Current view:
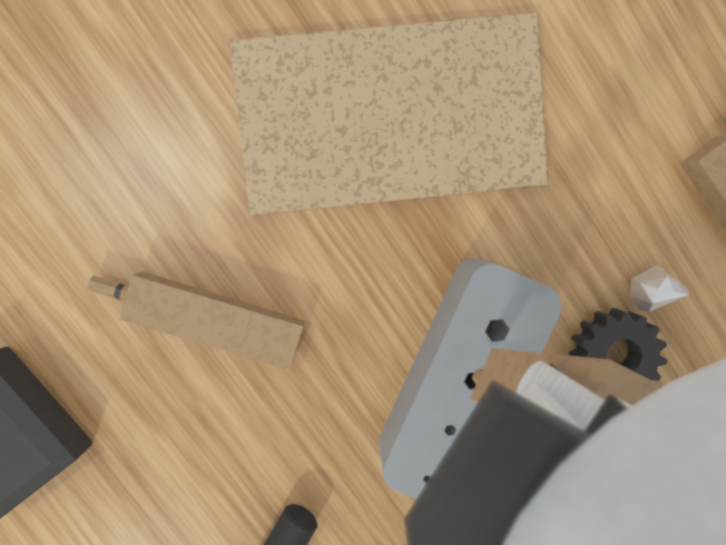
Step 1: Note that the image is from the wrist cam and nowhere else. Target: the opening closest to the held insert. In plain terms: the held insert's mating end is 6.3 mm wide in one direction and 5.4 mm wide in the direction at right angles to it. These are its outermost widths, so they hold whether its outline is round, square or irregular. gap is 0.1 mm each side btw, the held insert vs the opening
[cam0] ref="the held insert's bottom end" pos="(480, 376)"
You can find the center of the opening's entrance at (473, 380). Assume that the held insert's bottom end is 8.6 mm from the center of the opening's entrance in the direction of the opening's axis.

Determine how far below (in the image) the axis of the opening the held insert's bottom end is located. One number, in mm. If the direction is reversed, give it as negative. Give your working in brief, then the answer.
Tip at (480, 376), opening at (473, 380)
Gap along the axis ≈ 8.6 mm
Pushed straight in, it lands at (474, 369)
Its miss has a component of 10.9 px up in the image
Scale that way ≈ 2.69 px/mm
Offset = 10.9 / 2.69 = 4.1 mm
Answer: -4.1

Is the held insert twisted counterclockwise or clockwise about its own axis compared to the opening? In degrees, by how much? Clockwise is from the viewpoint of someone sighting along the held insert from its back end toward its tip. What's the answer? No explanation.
Clockwise, 3°

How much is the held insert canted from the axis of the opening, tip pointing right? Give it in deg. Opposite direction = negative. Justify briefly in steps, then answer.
Tip at (480, 376)
30 mm back along its center line: (515, 385)
If it were straight, that would be at (505, 406)
The difference has a component of 10.4 px right
At about 3.35 px/mm, that's 10.4 / 3.35 = 3.1 mm
Its back end leans asin(3.1 / 30) = 6° that way, so its tip points left
Answer: -6

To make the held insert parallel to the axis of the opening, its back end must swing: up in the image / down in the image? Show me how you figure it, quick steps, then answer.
Tip at (480, 376)
30 mm back along its center line: (515, 385)
If it were straight, that would be at (505, 406)
The difference has a component of 19.8 px up in the image
At about 3.29 px/mm, that's 19.8 / 3.29 = 6.0 mm
Its back end leans asin(6.0 / 30) = 12° that way, so its tip points down in the image
Answer: Down

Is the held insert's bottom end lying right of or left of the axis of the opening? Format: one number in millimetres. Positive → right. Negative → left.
0.2
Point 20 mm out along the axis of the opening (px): (488, 398)
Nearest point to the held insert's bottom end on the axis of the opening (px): (479, 388)
